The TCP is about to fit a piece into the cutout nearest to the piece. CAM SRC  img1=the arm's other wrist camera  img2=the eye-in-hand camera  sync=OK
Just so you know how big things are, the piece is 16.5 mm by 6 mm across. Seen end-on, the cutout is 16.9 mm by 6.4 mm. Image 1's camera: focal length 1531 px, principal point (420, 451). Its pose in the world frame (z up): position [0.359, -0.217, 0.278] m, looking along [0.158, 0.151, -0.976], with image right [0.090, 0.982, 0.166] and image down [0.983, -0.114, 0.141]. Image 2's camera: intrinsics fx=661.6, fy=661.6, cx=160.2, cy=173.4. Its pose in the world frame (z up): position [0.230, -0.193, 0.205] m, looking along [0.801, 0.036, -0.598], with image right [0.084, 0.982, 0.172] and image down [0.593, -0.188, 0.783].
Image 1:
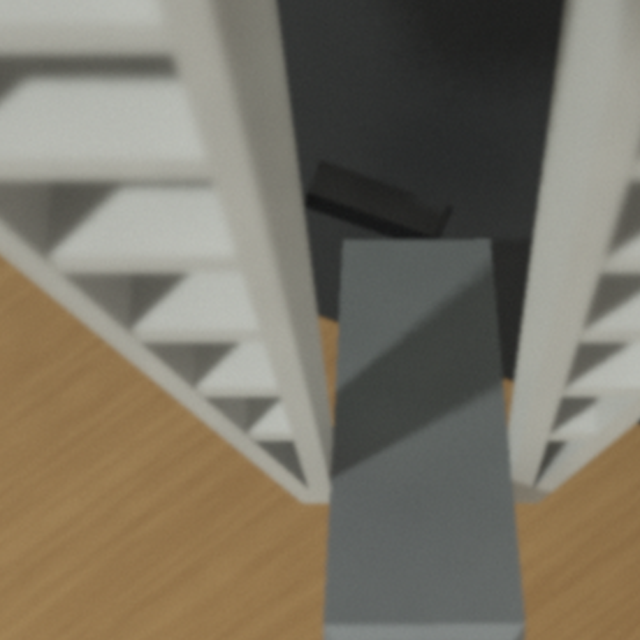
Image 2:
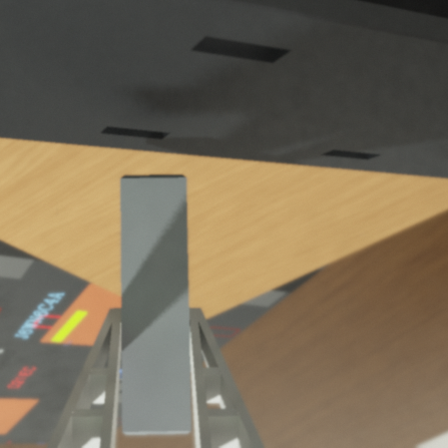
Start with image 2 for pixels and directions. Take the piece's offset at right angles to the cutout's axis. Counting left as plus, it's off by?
-4.6 mm

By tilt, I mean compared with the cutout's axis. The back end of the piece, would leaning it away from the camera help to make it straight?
No

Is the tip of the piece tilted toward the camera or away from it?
toward

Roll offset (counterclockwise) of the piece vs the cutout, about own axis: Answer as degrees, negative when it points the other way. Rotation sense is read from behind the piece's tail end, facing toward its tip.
21.2

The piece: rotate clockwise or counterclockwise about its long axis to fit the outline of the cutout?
clockwise

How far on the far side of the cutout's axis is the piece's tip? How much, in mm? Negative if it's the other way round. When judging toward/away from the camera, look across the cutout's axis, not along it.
1.5

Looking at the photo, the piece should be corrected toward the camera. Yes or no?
Yes
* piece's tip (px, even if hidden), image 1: (416, 258)
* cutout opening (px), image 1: (378, 206)
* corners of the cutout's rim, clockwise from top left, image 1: (319, 159), (453, 207), (434, 252), (302, 206)
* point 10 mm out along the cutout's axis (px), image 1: (376, 243)
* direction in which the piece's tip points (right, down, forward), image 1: [-0.01, -0.62, 0.78]
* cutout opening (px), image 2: (135, 133)
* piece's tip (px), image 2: (153, 175)
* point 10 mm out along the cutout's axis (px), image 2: (135, 171)
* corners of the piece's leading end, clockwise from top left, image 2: (124, 174), (182, 174), (181, 176), (125, 176)
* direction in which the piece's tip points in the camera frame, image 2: [-0.01, -0.99, 0.12]
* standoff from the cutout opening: 10.7 mm
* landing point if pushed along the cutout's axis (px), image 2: (153, 134)
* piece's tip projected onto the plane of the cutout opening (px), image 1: (416, 218)
